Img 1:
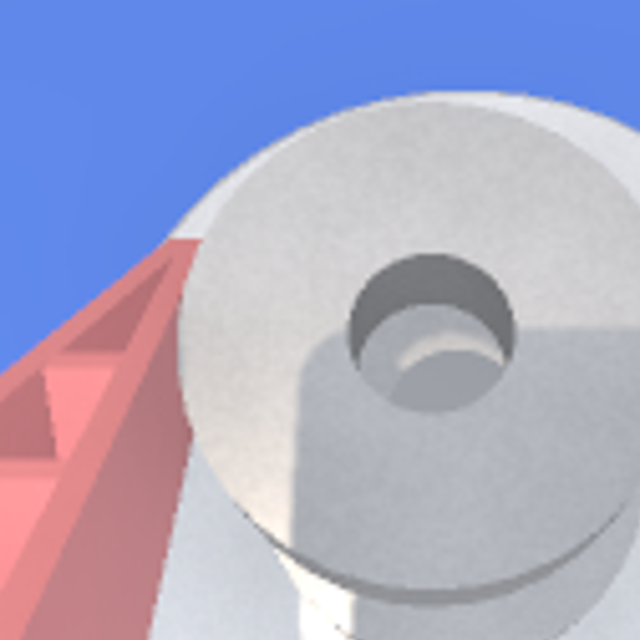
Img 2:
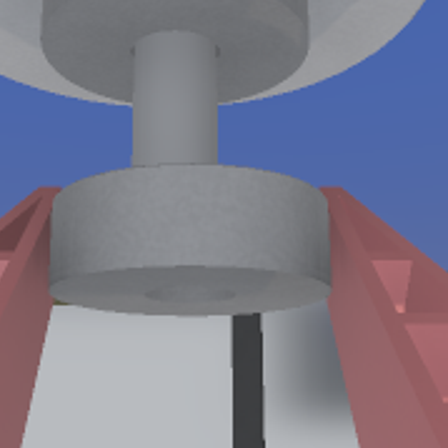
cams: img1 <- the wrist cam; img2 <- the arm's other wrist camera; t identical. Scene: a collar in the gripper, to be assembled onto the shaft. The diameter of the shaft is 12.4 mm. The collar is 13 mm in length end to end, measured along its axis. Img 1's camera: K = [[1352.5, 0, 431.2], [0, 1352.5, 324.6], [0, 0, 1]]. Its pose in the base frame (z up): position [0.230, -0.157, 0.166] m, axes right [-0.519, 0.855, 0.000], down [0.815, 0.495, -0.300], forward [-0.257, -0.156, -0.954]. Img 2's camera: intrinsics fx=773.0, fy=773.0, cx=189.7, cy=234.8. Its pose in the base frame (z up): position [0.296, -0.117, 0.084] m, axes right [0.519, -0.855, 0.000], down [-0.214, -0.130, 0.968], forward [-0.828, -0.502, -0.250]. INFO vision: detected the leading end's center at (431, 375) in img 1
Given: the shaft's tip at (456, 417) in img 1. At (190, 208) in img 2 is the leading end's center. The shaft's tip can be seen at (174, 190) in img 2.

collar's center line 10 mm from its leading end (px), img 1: (431, 342)
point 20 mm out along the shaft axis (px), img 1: (461, 353)
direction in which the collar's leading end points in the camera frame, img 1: [0.00, 0.30, 0.95]
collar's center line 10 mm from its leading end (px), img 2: (190, 275)
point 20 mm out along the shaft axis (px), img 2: (174, 329)
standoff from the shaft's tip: 2 mm
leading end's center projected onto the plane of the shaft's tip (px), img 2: (190, 196)
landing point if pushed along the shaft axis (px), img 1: (431, 380)

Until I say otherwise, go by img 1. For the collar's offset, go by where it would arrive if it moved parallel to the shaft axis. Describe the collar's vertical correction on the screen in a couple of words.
Move it down

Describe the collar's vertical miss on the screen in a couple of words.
Too far up

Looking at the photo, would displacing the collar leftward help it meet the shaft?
No

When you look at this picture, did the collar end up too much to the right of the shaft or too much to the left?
left
